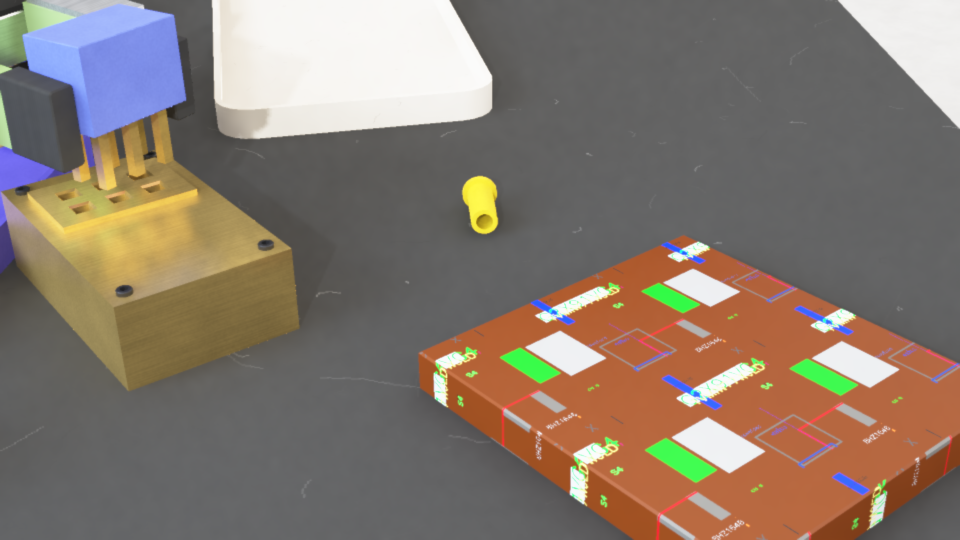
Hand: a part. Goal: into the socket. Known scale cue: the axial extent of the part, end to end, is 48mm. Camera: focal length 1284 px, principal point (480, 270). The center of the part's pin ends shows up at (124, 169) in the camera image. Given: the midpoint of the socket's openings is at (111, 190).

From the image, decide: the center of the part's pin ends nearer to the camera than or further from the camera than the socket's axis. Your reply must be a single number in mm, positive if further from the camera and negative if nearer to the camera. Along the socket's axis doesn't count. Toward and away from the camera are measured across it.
1.0

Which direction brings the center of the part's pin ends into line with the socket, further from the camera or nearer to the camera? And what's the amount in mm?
nearer, 1.0 mm
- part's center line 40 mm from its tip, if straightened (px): (104, 49)
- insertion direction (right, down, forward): [0.02, 0.87, 0.48]

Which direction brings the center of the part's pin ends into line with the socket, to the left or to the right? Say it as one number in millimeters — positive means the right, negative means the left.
-4.9

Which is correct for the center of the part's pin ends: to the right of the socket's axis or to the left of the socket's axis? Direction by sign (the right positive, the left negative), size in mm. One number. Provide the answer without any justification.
4.9
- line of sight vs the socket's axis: 65.9°

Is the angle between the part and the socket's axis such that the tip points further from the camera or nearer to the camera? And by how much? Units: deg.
nearer, 1.4°

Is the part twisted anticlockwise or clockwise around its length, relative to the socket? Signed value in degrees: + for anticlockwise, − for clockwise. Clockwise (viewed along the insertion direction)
18.9

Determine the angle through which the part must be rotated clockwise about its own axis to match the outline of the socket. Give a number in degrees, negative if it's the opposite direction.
18.9
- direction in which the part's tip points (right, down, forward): [0.03, 0.88, 0.47]
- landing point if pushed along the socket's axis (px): (127, 187)
